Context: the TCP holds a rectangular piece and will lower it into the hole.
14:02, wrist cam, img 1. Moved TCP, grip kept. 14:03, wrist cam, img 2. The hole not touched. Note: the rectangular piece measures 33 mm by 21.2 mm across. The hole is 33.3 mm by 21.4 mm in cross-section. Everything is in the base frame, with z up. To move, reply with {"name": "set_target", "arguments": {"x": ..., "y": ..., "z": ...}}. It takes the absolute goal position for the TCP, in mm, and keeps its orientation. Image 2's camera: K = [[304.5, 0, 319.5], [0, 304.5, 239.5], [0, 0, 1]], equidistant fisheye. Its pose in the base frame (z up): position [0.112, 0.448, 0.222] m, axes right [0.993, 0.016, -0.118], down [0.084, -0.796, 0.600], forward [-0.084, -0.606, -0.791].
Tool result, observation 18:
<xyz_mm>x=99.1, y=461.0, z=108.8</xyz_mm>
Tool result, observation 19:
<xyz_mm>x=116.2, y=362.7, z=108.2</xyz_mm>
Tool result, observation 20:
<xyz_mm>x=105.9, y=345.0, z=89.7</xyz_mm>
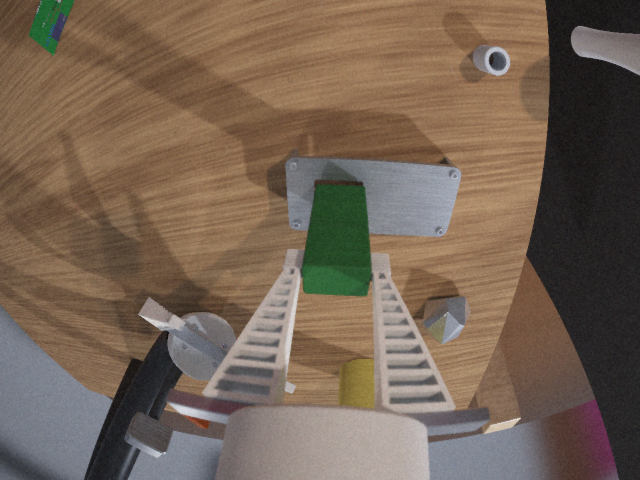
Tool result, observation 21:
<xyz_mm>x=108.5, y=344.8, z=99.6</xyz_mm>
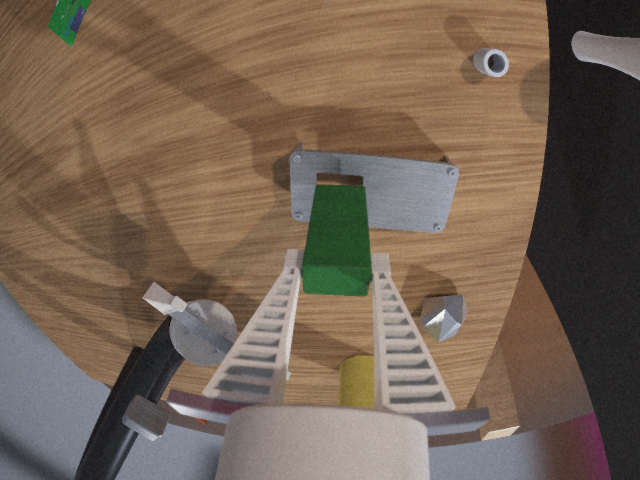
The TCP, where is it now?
x=108.5, y=344.8, z=99.6
